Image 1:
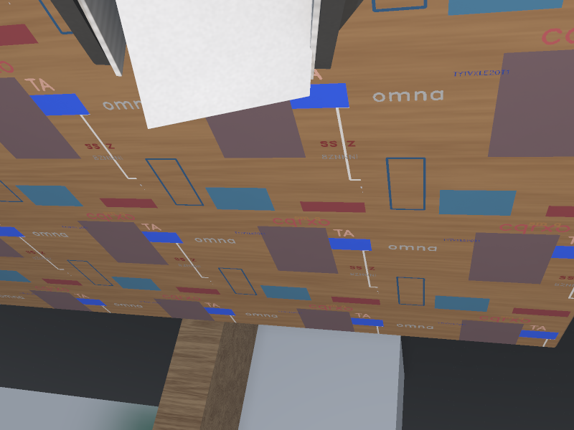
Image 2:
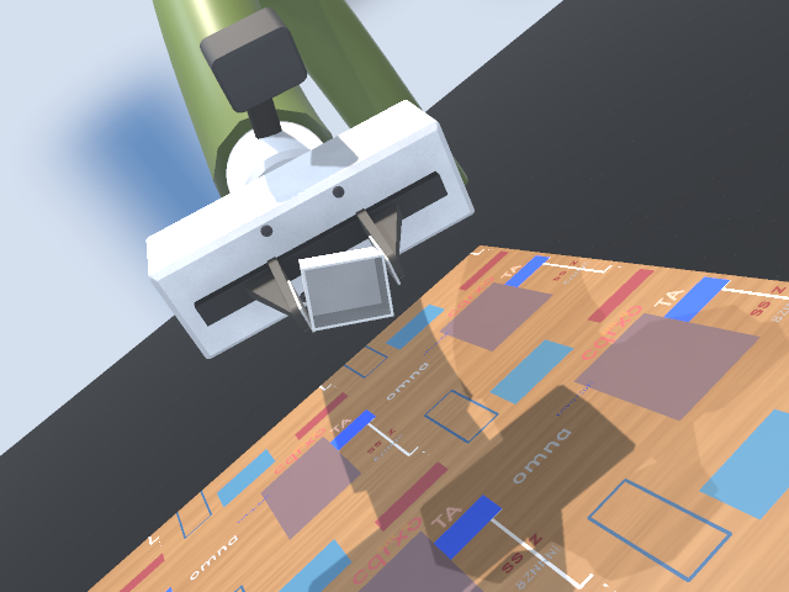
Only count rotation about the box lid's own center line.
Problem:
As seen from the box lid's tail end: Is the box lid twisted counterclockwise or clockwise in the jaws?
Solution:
counterclockwise

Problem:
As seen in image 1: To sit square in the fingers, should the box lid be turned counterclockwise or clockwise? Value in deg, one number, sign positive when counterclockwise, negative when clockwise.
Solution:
-18.8

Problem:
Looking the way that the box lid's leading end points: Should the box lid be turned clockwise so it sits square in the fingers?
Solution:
yes

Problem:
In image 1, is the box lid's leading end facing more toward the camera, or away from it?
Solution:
away

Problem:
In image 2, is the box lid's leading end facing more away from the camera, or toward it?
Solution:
toward

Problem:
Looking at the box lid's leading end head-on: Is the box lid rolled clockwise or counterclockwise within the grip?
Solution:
clockwise
